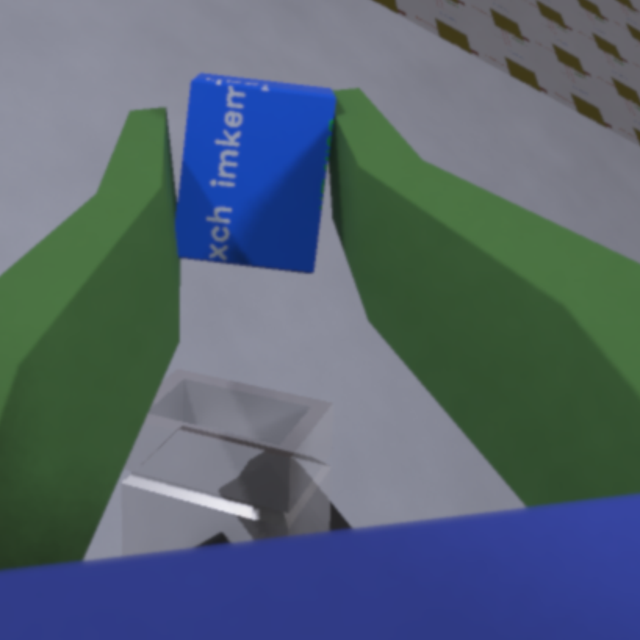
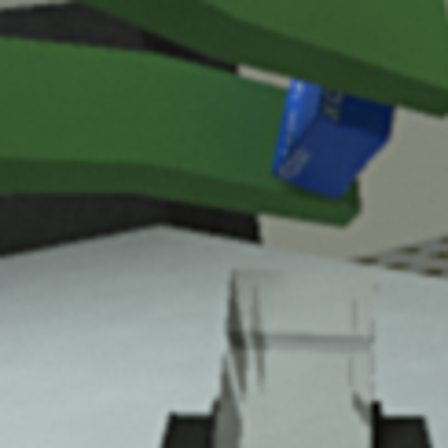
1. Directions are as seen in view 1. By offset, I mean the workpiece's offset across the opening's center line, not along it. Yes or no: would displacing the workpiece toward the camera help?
Yes
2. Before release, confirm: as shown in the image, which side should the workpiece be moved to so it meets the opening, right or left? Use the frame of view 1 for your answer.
Left
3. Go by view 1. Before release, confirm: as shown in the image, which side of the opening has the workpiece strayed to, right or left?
Right
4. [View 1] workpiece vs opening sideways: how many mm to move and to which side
2 mm, left
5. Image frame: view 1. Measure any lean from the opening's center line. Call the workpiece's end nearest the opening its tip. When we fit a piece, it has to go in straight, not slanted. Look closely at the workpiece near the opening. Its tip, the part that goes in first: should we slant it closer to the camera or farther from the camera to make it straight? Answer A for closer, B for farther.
B
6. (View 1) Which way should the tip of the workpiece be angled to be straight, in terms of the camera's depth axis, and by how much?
Away from the camera, 5°
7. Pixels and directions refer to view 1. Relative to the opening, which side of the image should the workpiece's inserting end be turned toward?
Right
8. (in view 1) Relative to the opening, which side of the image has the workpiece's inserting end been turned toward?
Left
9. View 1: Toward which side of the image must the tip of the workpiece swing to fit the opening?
Right
